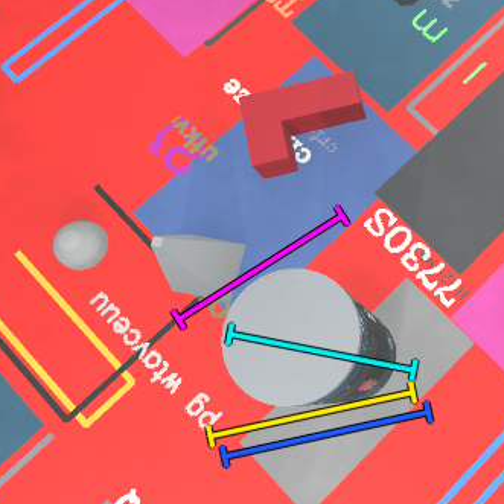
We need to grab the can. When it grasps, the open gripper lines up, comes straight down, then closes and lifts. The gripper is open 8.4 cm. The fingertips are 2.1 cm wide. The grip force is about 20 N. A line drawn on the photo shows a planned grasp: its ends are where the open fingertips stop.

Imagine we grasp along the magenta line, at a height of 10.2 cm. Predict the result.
The fingers miss it, and close on air.
